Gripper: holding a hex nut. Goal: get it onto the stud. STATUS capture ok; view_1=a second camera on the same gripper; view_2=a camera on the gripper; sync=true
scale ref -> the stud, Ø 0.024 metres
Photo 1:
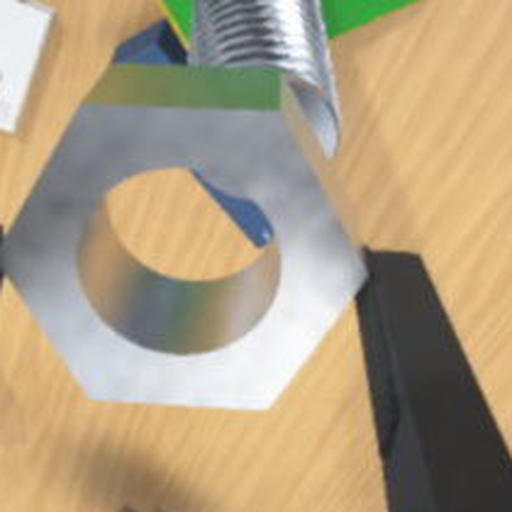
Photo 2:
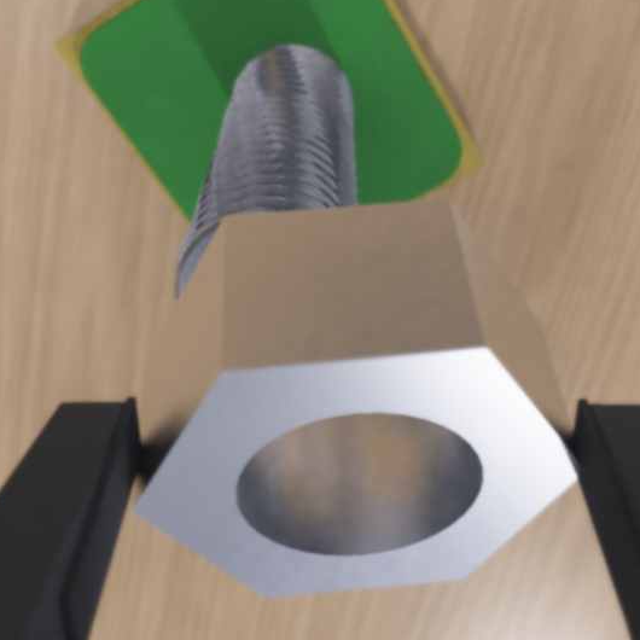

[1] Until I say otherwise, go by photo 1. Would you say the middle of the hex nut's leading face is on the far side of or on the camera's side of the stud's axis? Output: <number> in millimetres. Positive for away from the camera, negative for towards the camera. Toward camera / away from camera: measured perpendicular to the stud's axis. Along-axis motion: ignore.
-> 1
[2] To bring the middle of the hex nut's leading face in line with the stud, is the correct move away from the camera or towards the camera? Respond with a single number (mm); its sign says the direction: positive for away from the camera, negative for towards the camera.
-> -1
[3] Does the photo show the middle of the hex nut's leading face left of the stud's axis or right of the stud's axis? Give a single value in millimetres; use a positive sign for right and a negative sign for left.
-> -10
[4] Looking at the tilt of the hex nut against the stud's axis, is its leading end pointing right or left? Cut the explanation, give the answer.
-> Right
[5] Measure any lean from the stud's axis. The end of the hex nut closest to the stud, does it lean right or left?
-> It leans right.
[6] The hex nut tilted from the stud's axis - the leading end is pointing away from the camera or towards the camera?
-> Away
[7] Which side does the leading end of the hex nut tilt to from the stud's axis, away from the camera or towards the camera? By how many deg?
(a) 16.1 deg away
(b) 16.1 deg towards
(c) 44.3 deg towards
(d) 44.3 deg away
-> a
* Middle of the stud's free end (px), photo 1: (262, 141)
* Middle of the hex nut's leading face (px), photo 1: (193, 202)
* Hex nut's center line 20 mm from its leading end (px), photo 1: (178, 264)
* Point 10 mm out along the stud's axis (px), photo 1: (265, 181)
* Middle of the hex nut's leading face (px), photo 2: (344, 337)
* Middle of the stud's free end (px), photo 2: (266, 297)
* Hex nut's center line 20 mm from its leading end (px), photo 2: (360, 487)
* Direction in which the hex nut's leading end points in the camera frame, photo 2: [-0.08, -0.69, 0.72]
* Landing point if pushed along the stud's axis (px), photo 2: (344, 283)
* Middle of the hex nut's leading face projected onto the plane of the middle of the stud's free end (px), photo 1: (196, 149)
